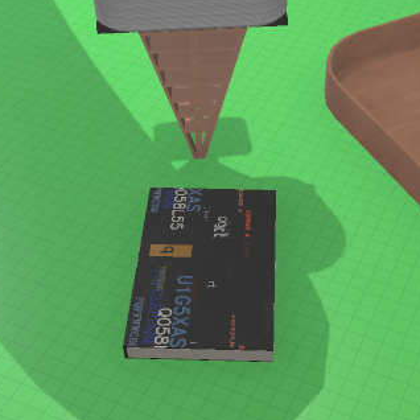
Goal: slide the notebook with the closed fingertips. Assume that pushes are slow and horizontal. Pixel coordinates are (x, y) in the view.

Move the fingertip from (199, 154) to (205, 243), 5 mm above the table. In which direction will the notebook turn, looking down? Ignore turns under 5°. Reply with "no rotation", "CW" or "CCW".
no rotation
